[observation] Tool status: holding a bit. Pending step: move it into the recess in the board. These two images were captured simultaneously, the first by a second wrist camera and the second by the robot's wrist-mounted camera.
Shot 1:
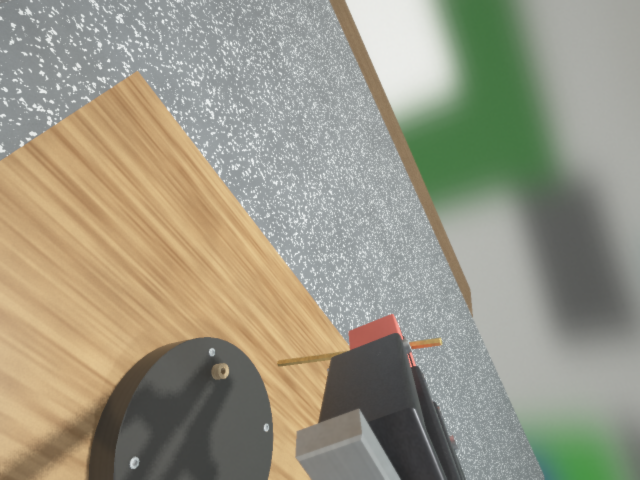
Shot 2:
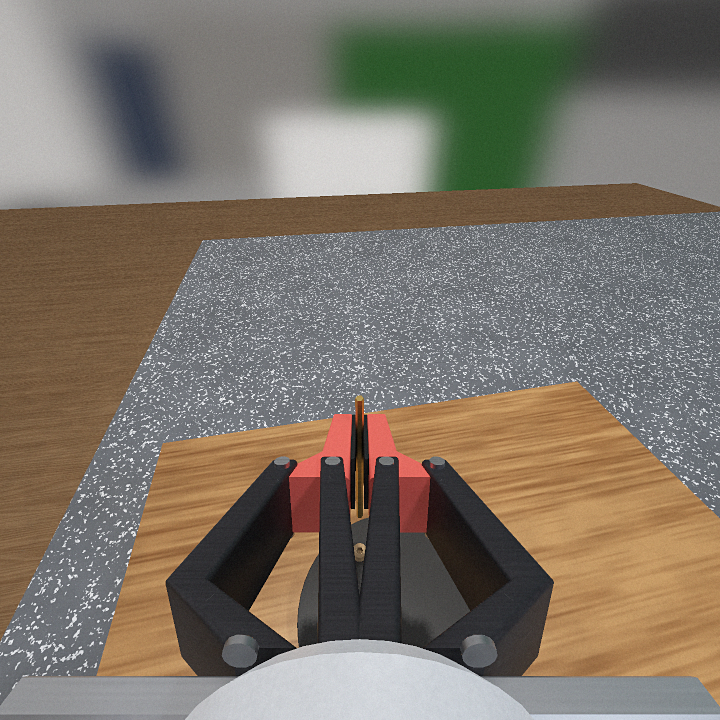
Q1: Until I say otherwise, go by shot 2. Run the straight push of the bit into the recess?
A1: Yes. It's lined up and straight, so guide it straight in.
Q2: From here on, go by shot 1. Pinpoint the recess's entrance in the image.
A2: [223, 370]
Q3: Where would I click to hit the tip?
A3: [278, 363]
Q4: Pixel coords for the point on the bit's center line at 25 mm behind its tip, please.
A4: [324, 357]
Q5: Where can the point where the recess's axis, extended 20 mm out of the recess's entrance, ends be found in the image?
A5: [254, 366]
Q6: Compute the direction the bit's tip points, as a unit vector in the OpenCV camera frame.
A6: [-0.85, 0.25, 0.46]
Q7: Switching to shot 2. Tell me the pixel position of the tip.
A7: [359, 515]
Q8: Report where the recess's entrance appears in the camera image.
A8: [359, 550]
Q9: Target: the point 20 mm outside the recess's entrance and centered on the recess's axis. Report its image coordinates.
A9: [359, 531]
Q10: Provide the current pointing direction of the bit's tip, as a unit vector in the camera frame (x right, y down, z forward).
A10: [0.00, 0.80, 0.61]
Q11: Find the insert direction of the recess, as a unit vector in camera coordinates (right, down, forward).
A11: [0.00, 0.80, 0.61]
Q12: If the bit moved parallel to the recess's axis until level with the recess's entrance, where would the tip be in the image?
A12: [359, 550]
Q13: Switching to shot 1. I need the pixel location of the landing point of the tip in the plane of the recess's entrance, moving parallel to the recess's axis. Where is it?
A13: [223, 370]
